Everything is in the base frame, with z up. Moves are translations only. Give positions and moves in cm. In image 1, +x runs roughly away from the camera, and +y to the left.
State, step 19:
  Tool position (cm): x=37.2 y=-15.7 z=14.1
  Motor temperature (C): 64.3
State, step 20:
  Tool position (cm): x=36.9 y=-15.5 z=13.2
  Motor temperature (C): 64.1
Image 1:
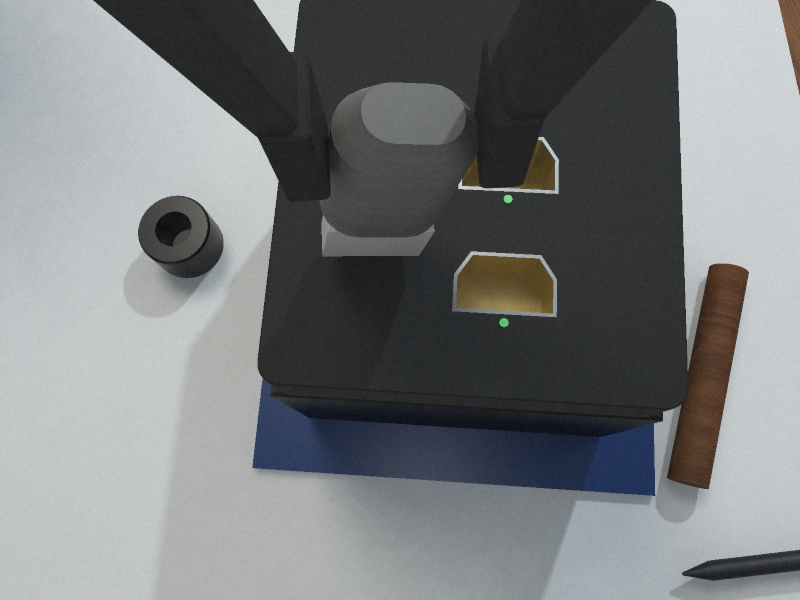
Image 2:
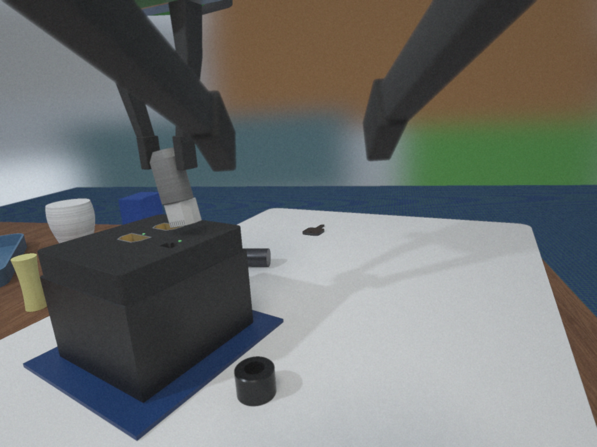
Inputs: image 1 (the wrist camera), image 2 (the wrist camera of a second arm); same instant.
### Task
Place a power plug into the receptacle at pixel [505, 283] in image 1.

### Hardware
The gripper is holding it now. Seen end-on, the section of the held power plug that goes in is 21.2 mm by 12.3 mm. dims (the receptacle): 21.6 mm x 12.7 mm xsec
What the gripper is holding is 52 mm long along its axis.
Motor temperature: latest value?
64.1 C

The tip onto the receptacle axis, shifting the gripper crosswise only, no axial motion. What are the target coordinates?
x=36.1 y=-18.6 z=13.2

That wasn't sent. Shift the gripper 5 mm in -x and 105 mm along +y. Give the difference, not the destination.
x=-0.5 y=10.5 z=0.0

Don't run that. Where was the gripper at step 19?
x=37.2 y=-15.7 z=14.1
